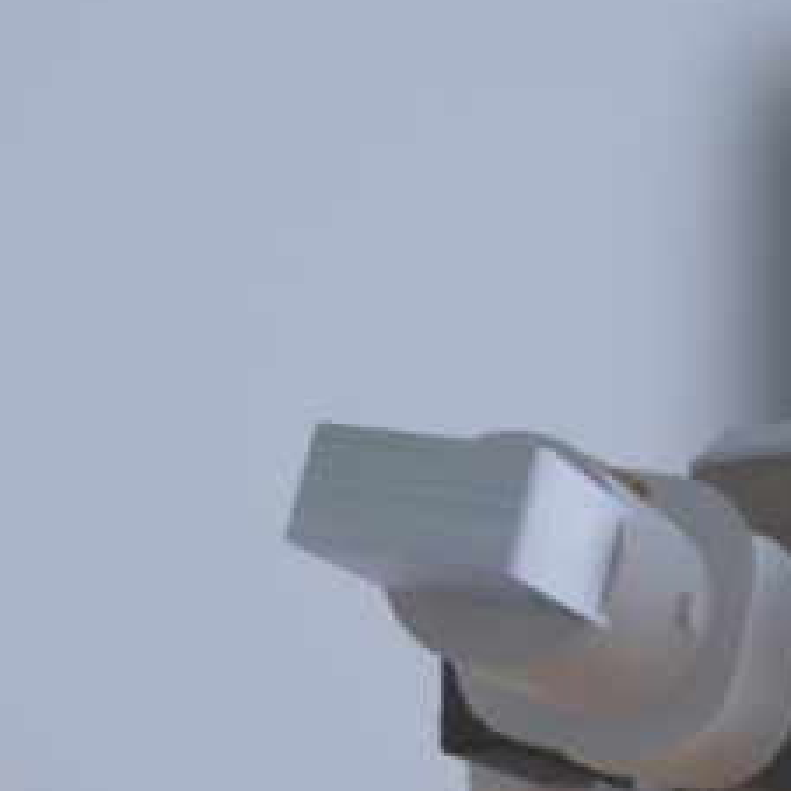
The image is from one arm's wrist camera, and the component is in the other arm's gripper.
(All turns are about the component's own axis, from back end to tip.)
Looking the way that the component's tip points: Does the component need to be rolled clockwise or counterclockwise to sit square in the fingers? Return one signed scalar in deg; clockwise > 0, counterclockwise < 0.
15
